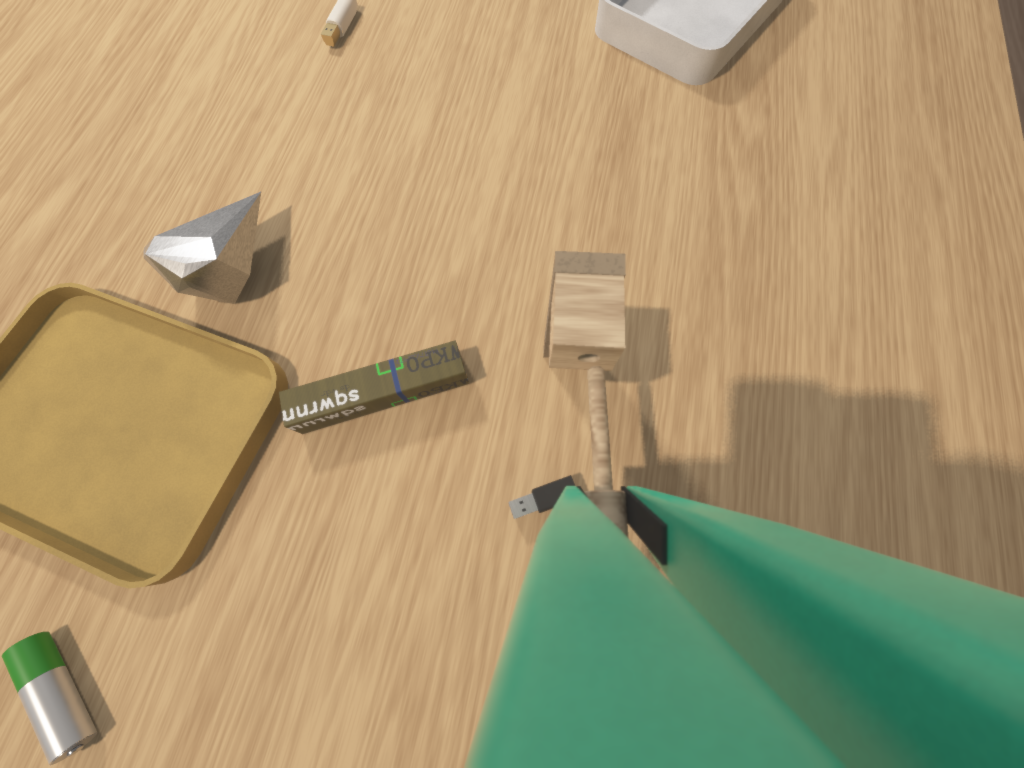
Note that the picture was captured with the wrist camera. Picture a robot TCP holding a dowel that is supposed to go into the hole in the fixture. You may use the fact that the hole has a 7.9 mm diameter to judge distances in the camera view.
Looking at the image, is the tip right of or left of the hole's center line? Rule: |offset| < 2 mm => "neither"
Right
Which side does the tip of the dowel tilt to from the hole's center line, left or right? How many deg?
Left, 4°
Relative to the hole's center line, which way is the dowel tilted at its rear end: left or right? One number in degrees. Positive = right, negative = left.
+4
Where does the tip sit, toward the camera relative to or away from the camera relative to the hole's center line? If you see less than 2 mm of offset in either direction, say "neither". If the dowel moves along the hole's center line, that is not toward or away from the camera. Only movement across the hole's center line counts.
neither
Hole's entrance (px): (588, 358)
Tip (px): (595, 367)
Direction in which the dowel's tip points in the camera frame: [0.00, -0.95, 0.31]
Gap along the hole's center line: 3.2 mm
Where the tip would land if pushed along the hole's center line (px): (595, 359)
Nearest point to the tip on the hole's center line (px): (588, 366)
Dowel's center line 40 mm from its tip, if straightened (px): (595, 482)
